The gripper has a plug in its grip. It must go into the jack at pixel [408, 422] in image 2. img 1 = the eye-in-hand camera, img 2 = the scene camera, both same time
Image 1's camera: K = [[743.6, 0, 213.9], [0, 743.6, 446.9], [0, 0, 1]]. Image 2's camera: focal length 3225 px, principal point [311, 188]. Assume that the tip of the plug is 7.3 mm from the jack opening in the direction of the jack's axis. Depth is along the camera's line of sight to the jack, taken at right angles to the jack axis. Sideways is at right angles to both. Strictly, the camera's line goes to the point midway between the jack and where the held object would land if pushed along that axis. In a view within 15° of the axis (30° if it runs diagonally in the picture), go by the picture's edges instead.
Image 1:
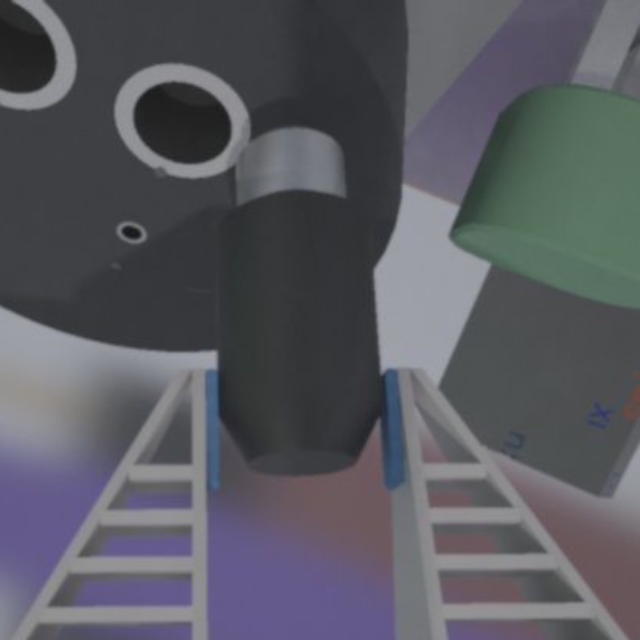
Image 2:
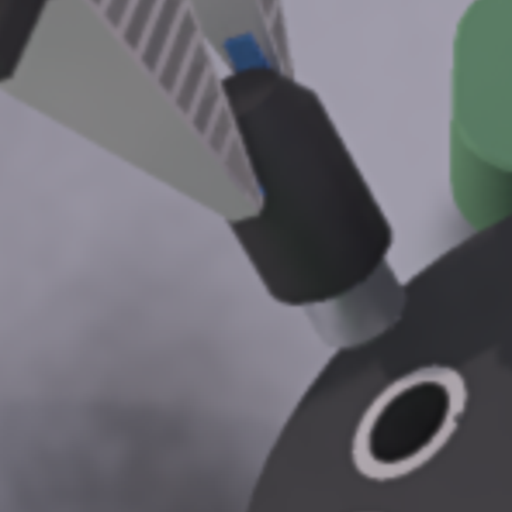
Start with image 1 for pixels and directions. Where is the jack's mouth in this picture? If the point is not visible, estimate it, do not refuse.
[182, 125]
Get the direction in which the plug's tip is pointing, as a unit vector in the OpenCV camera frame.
[-0.01, -0.97, 0.26]
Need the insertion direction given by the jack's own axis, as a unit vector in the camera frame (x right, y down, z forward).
[0.14, -0.89, 0.43]
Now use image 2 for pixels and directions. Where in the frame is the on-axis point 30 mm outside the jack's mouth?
[291, 308]
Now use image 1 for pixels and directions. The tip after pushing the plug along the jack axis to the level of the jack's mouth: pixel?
[293, 115]
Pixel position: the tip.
[288, 150]
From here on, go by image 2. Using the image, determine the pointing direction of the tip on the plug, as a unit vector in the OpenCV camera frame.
[0.43, 0.77, 0.47]
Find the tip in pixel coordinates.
[367, 326]
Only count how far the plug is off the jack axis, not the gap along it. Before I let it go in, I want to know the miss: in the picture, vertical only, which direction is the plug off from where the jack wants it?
Up
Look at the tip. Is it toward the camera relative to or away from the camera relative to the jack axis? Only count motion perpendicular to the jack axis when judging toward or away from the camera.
away
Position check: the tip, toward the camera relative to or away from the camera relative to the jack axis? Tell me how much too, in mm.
away, 16 mm
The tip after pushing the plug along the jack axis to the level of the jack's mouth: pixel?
[395, 353]
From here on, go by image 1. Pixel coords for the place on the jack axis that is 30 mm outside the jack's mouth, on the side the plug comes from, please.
[148, 278]
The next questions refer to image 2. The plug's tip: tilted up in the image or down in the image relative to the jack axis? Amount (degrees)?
down, 13°
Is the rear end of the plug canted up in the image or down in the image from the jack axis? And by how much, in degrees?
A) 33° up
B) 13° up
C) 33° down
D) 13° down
B
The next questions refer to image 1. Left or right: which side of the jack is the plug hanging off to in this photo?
right
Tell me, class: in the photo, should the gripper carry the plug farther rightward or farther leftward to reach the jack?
It should carry it farther leftward.
